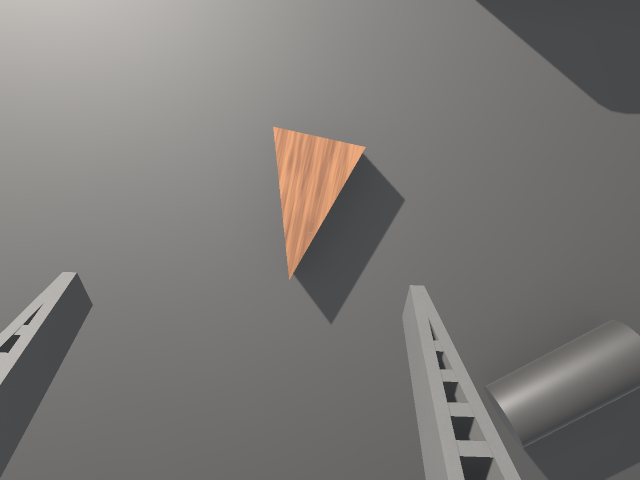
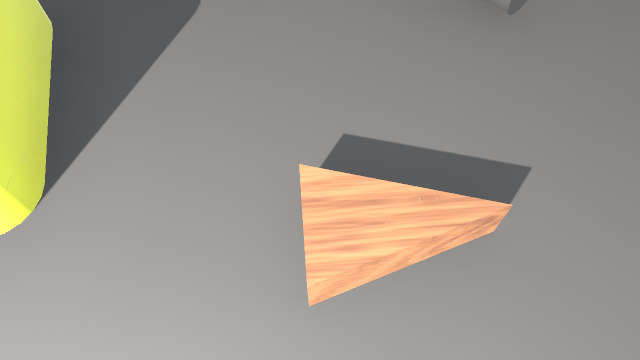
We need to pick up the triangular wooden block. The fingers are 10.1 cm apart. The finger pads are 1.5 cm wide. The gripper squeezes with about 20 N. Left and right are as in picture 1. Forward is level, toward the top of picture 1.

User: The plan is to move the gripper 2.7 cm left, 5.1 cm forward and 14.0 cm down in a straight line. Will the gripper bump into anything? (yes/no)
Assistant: yes
